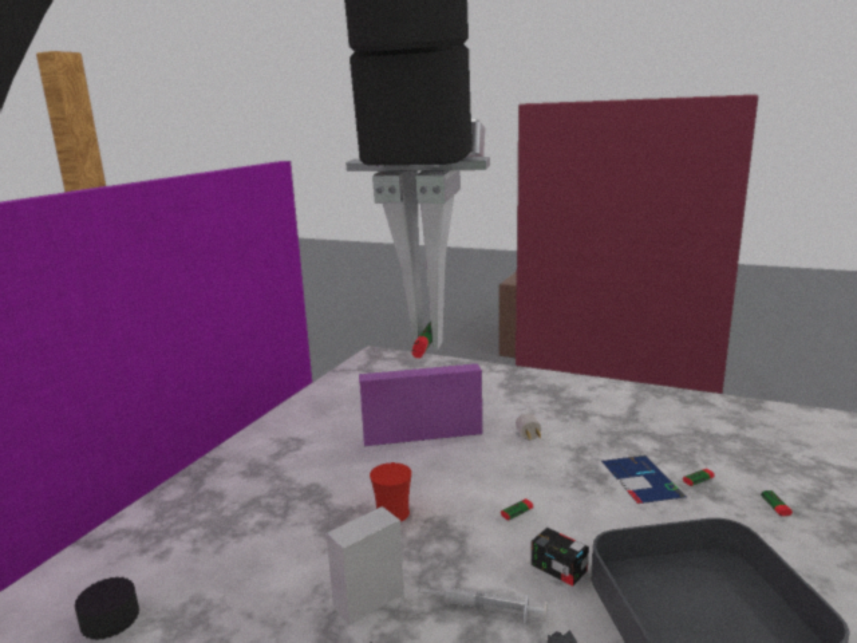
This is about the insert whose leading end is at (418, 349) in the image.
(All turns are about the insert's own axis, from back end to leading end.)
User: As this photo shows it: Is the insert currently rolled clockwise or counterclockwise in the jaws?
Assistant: Clockwise
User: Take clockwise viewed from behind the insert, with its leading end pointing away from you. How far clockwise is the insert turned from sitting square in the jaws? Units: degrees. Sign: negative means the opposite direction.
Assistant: -18.0
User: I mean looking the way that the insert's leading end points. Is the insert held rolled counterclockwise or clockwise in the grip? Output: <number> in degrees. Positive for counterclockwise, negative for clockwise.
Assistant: +18.0
